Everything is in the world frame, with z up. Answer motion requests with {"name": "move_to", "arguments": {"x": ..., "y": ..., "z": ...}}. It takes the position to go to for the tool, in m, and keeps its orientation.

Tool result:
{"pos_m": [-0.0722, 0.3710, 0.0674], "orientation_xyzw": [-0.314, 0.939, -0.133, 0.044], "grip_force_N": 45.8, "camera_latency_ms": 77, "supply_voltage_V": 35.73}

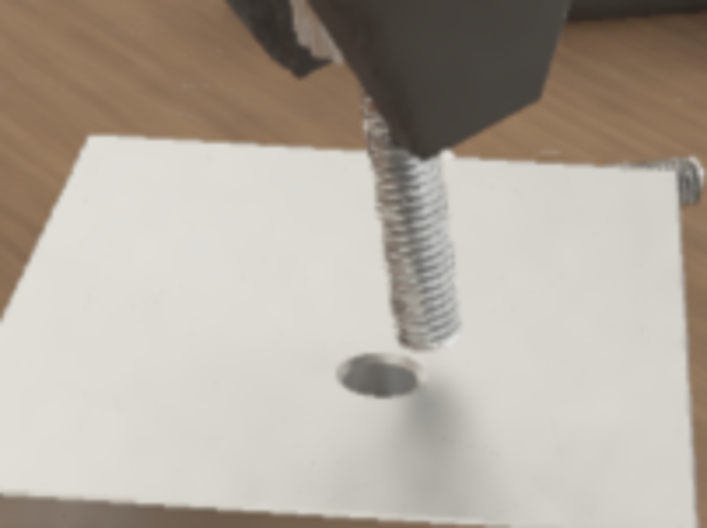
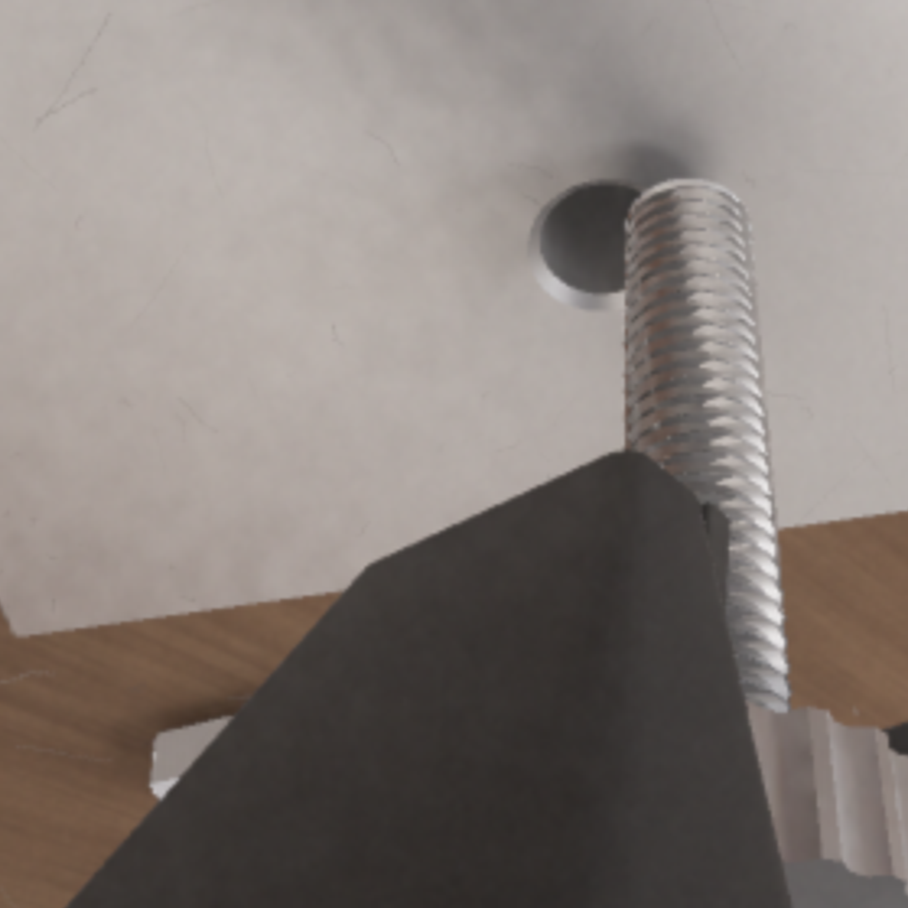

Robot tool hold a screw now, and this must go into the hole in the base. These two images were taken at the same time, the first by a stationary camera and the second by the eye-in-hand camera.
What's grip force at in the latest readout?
45.8 N
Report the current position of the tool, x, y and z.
[-0.0722, 0.3710, 0.0674]
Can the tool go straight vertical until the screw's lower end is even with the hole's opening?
{"name": "move_to", "arguments": {"x": -0.0722, "y": 0.3710, "z": 0.0637}}
